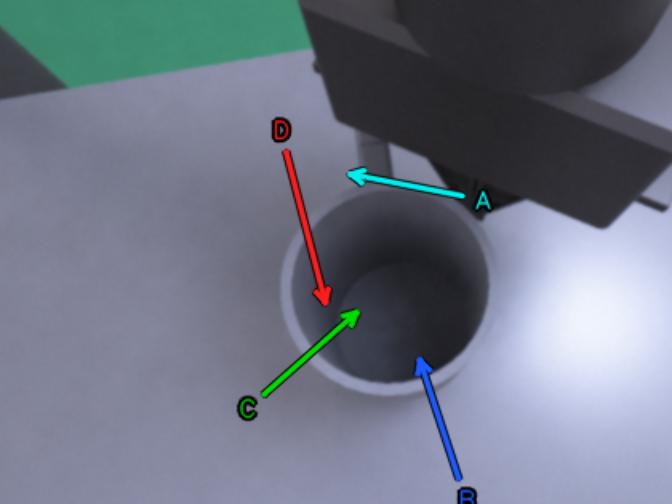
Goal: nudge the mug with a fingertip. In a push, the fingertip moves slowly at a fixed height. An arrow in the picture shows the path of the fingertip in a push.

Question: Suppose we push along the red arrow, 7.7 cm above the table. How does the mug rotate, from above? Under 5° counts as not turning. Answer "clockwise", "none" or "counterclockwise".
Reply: counterclockwise
